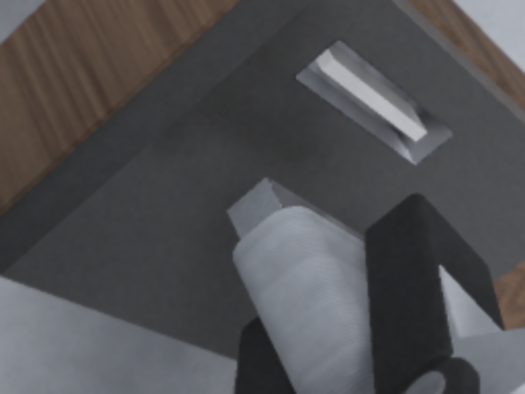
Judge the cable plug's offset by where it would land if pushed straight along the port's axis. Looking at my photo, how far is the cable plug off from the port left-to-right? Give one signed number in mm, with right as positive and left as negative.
-15.1 mm

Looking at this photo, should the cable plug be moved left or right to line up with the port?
It should be moved right.

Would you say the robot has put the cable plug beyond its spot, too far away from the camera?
Yes

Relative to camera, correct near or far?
Near

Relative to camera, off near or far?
Far

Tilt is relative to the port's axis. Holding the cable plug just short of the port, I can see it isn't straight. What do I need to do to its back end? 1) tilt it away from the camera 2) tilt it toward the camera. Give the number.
1

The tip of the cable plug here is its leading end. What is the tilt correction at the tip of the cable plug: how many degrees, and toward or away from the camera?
3° toward the camera

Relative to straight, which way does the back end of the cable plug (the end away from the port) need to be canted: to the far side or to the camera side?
Far side
